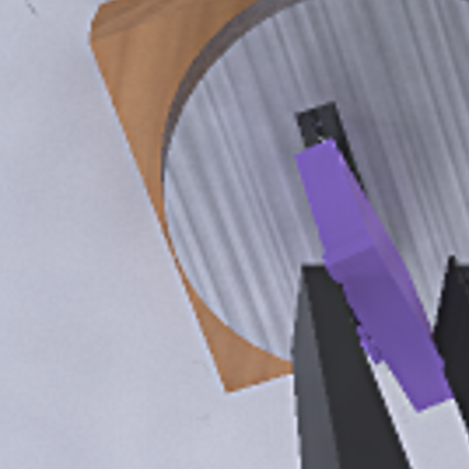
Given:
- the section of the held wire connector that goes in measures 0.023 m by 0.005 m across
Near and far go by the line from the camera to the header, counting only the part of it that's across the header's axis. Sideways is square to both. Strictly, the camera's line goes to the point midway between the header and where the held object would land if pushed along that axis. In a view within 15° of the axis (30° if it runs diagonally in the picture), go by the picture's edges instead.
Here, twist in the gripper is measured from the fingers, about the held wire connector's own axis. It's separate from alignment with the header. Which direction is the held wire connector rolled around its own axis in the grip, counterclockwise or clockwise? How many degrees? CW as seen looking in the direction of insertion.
Counterclockwise, 31 degrees
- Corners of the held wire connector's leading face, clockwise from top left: (293, 154), (331, 136), (405, 264), (370, 280)
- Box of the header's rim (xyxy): [294, 101, 388, 272]
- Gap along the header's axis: 3.1 mm
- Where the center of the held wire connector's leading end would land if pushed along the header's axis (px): (346, 201)
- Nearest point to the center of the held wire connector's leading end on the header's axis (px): (346, 198)
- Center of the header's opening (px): (342, 188)
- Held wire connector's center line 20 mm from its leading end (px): (392, 321)
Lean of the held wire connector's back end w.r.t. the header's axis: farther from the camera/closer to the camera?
Farther
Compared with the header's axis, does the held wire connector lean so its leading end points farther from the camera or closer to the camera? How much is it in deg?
Closer, 12 degrees
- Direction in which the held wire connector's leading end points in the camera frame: [0.00, -0.47, 0.88]
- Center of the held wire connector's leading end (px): (351, 210)
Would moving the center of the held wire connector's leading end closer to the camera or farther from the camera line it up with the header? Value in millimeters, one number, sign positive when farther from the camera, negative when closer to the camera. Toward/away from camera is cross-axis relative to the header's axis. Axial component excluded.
-1.8
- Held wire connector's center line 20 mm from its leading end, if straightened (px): (390, 287)
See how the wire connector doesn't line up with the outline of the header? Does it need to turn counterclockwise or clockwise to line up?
clockwise
